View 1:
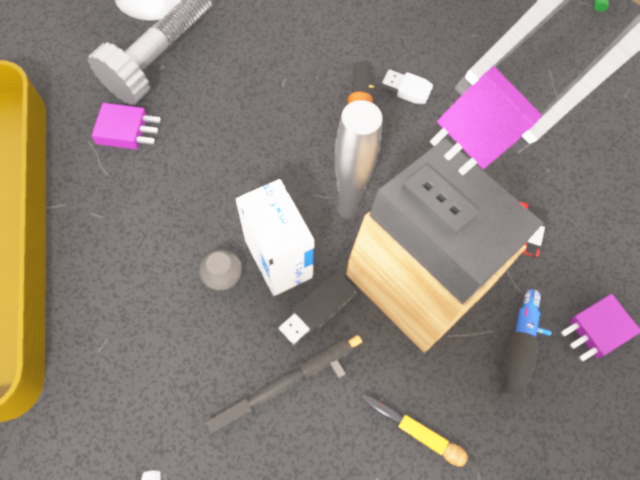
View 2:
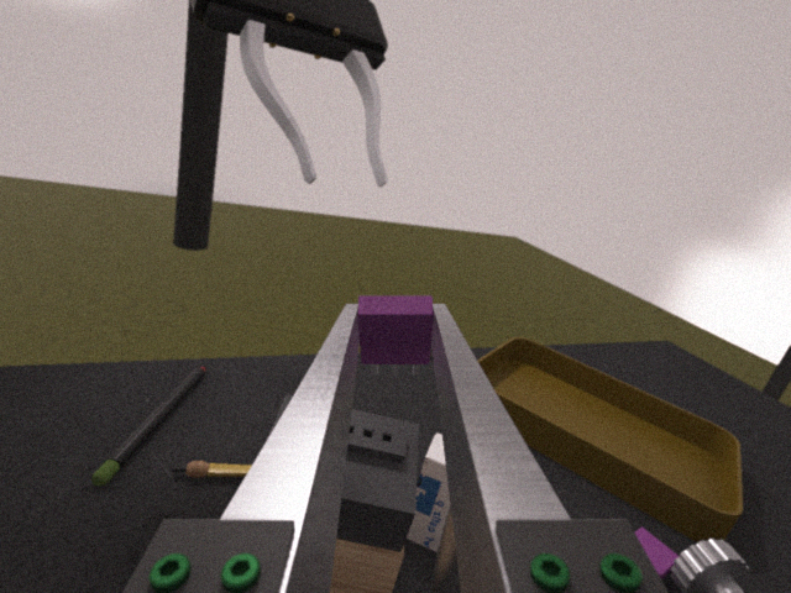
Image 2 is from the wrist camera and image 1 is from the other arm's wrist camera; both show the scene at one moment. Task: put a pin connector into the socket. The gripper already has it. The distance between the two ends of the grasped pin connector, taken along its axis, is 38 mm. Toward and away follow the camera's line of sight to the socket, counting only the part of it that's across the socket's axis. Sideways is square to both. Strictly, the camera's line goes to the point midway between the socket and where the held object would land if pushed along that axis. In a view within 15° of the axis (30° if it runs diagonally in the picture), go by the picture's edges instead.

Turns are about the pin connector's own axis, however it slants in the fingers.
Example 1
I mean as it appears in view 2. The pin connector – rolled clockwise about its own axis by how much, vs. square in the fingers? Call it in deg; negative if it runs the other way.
0.0
